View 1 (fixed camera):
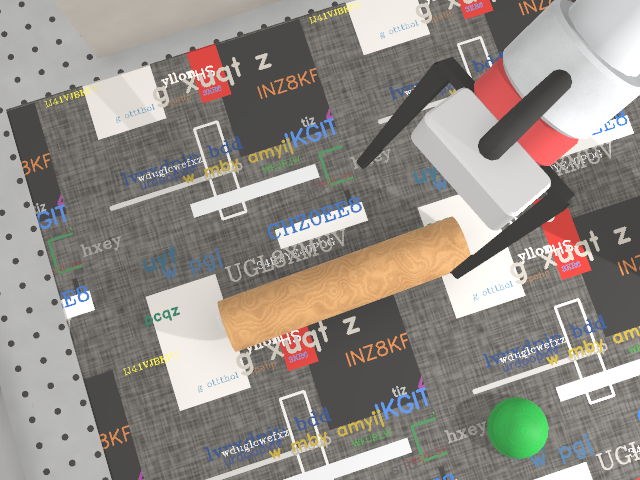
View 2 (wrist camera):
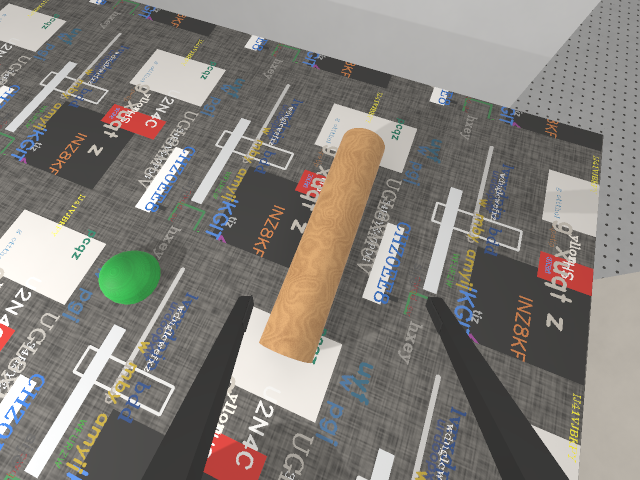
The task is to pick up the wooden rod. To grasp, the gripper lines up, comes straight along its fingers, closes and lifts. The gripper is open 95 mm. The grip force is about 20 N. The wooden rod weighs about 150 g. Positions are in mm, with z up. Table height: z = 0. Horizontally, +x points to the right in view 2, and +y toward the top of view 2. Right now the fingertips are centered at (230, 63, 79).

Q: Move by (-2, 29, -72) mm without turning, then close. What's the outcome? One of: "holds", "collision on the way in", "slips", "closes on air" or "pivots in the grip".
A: holds
